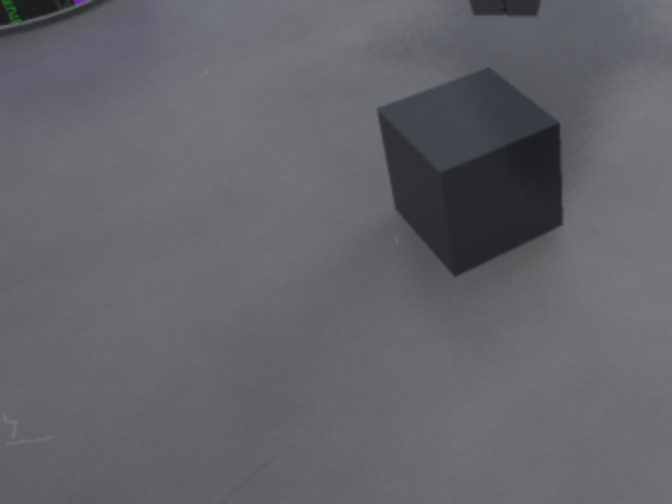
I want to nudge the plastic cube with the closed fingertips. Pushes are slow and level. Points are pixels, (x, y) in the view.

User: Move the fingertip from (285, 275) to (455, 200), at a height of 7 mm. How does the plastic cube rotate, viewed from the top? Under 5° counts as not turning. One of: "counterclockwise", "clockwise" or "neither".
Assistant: neither
